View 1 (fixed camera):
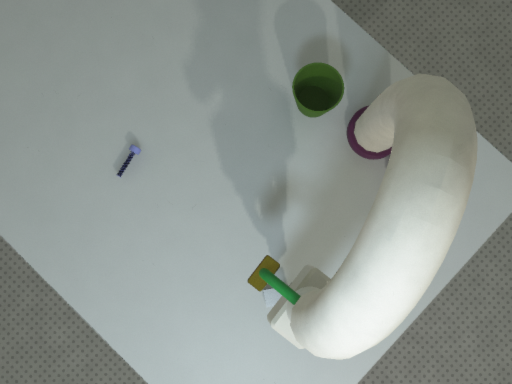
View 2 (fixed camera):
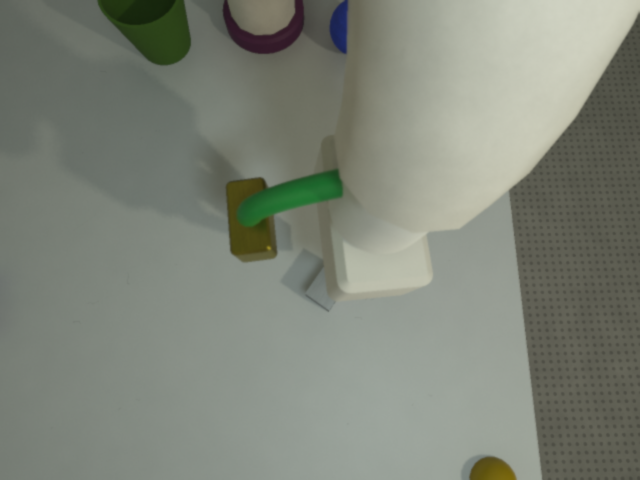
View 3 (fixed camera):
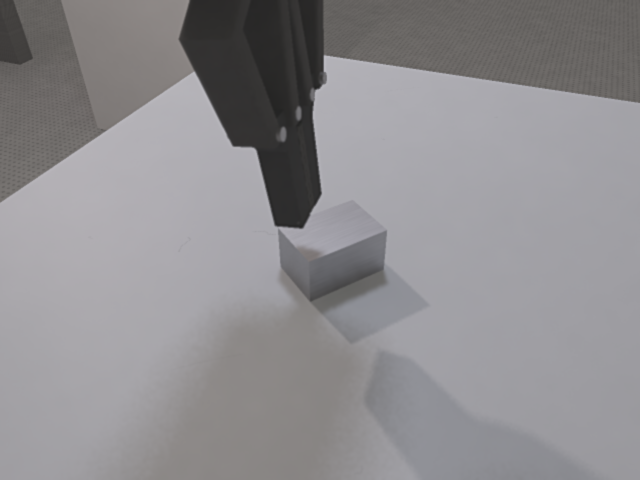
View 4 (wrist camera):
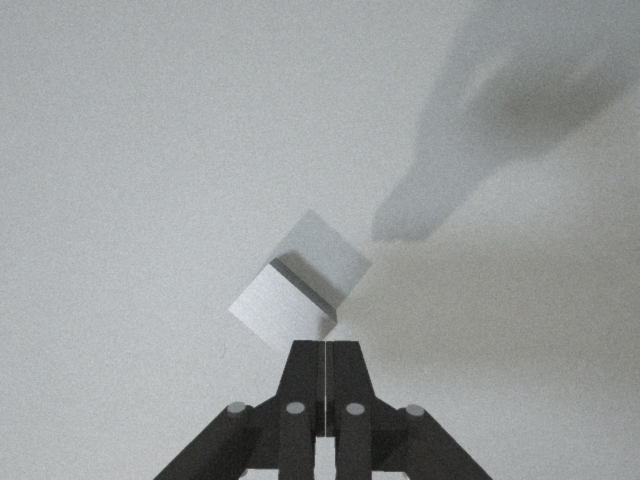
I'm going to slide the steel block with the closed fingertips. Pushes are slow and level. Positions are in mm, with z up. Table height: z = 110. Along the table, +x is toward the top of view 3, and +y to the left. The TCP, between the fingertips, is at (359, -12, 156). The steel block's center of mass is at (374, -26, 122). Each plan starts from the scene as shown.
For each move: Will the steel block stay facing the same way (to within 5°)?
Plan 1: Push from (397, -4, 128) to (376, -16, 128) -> No
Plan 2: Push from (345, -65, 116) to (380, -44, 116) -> No
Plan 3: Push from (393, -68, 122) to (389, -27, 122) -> No
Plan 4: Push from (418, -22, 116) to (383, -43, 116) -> No
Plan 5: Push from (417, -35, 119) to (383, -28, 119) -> No
